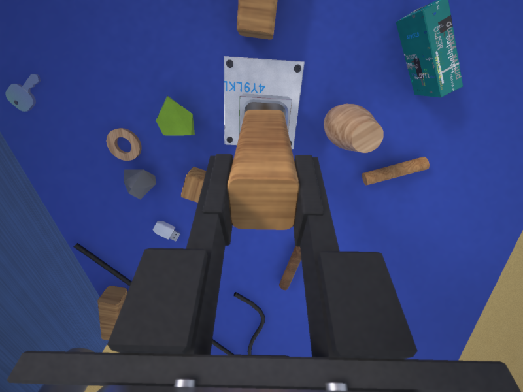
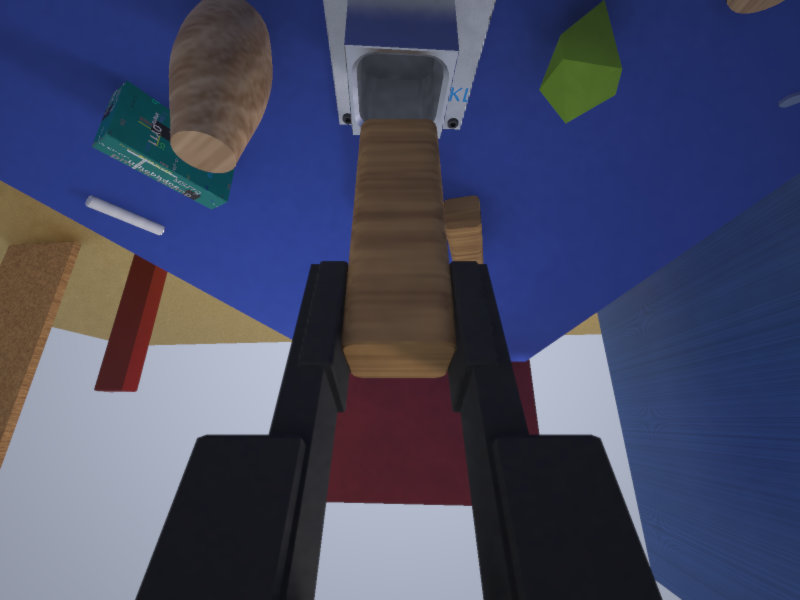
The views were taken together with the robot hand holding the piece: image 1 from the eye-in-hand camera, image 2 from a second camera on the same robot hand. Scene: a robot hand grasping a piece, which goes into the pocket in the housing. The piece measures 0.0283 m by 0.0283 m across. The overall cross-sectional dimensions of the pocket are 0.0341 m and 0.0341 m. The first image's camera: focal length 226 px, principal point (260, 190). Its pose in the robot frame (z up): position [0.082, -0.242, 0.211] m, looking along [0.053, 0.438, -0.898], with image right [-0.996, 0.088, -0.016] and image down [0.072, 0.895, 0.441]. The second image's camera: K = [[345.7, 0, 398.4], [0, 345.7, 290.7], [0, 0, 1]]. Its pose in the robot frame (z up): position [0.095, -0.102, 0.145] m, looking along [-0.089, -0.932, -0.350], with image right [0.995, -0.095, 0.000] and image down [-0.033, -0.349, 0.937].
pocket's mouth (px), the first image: (264, 124)
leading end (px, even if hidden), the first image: (264, 129)
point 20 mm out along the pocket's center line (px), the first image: (264, 129)
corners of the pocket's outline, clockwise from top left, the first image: (244, 101), (286, 104), (282, 146), (243, 143)
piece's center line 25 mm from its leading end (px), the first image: (264, 144)
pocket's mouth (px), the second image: (399, 98)
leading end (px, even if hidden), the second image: (398, 151)
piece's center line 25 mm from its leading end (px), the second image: (398, 197)
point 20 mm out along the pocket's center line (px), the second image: (399, 136)
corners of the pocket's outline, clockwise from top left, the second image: (355, 56), (447, 61), (433, 132), (359, 129)
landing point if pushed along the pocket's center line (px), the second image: (398, 101)
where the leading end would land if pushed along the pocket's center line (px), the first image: (264, 123)

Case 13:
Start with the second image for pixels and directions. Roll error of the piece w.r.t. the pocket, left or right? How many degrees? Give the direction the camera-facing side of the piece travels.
left, 3°

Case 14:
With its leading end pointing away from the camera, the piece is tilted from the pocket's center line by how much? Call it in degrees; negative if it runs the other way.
10

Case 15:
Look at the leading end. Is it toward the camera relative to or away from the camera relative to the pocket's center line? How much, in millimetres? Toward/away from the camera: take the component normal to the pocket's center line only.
away, 1.3 mm
